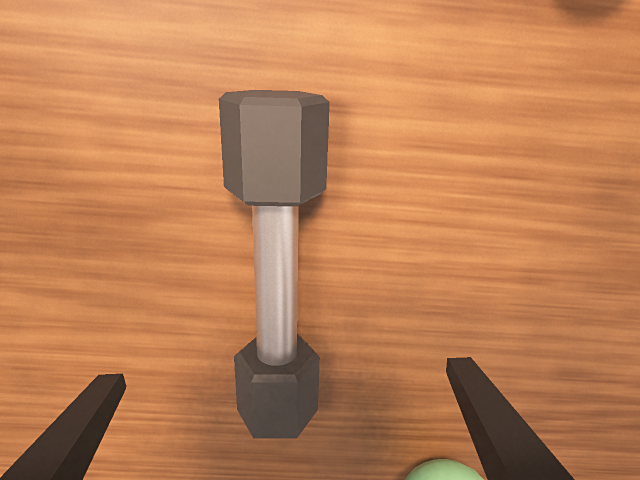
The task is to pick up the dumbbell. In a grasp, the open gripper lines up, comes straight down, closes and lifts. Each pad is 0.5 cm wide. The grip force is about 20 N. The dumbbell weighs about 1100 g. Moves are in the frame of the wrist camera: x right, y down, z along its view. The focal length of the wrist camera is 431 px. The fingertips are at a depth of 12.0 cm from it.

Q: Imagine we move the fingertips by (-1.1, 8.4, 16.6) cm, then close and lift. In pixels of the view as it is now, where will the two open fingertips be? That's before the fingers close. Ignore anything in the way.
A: (220, 425) and (356, 419)

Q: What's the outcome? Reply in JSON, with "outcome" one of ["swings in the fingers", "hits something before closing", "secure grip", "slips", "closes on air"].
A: {"outcome": "closes on air"}

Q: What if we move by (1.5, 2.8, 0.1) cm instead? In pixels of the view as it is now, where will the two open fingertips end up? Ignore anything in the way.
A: (180, 479) and (499, 463)

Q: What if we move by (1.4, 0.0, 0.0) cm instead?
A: (174, 379) and (496, 364)
